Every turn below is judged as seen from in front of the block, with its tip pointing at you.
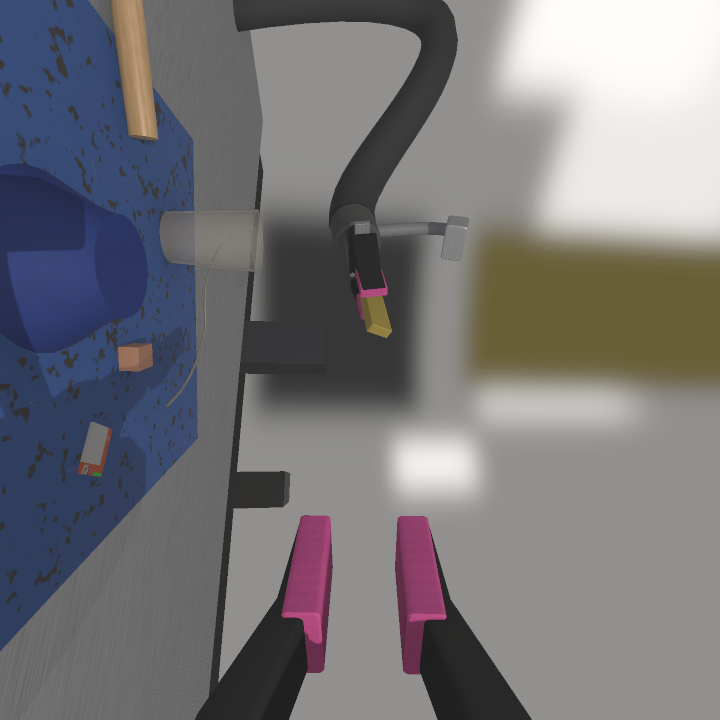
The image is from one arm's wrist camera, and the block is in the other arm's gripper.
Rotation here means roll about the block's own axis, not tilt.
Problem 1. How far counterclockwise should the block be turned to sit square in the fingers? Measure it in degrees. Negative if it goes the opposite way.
31.3
